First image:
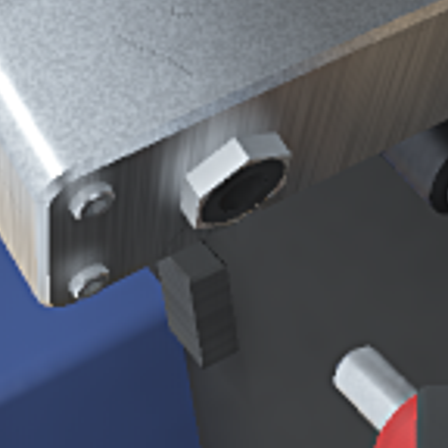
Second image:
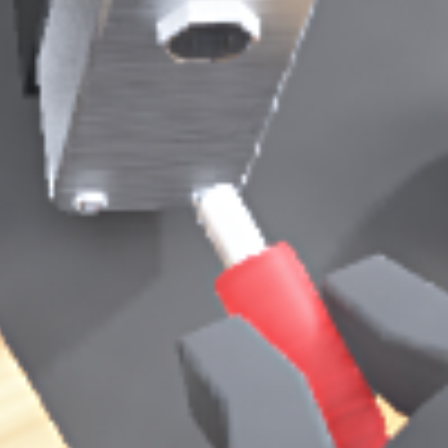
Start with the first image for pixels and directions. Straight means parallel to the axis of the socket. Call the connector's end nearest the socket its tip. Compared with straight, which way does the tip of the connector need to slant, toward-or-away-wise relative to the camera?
Toward the camera
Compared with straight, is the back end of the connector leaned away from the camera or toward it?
Toward the camera
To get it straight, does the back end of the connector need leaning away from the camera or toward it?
Away from the camera
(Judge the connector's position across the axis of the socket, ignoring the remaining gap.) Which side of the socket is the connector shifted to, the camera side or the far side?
The far side, 2 mm.
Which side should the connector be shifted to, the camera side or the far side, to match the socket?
The camera side, 2 mm.
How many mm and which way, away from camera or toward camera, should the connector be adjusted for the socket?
2 mm toward the camera.
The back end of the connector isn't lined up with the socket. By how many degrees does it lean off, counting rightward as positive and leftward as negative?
+8°
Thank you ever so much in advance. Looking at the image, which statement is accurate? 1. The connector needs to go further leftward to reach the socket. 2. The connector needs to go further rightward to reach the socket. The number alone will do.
2
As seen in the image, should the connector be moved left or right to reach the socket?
Right
